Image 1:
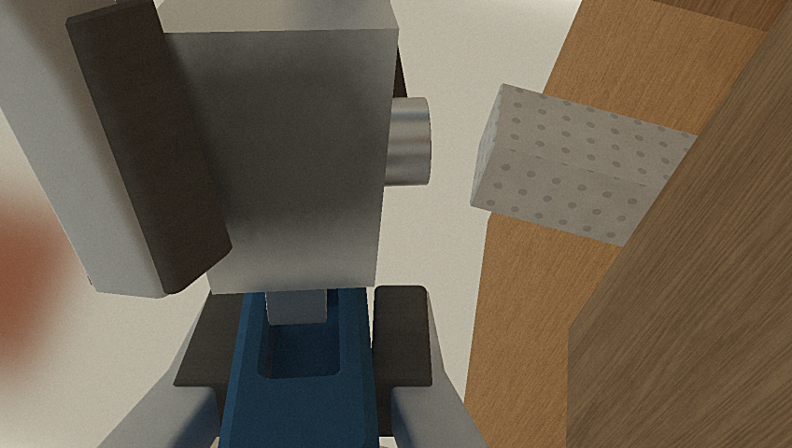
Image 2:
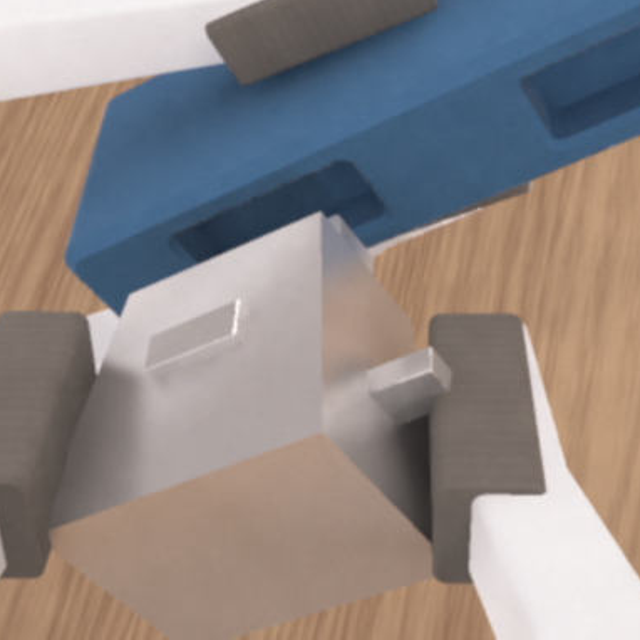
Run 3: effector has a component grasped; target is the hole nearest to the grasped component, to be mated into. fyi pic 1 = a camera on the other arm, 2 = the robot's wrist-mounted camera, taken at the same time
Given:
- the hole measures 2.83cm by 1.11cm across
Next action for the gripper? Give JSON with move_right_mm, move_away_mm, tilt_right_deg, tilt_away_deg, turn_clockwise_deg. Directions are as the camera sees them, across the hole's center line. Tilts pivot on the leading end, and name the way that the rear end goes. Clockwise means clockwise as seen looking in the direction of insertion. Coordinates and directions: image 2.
{"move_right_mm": 0.0, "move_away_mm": 0.0, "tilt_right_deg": 0, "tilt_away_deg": 0, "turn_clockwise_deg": 0}
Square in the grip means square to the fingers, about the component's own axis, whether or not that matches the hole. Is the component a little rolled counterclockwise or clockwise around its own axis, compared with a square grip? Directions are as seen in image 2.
Counterclockwise
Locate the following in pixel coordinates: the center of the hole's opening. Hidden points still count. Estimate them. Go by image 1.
[304, 313]
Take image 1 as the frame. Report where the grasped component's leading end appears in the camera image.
[300, 276]
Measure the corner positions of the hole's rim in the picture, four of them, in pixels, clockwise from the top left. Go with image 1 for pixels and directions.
[275, 266], [337, 263], [340, 370], [263, 374]
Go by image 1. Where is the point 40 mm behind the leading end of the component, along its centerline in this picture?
[281, 19]
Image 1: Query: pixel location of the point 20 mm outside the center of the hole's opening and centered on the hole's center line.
[295, 205]
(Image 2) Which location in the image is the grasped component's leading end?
[275, 267]
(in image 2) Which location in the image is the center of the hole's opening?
[279, 229]
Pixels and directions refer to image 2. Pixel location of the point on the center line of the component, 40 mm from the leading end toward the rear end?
[249, 527]
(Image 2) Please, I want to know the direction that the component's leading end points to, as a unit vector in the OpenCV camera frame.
[0.02, -0.68, 0.73]
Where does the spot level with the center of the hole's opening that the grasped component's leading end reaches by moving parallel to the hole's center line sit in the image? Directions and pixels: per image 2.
[279, 229]
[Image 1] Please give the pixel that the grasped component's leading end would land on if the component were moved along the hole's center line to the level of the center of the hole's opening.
[304, 313]
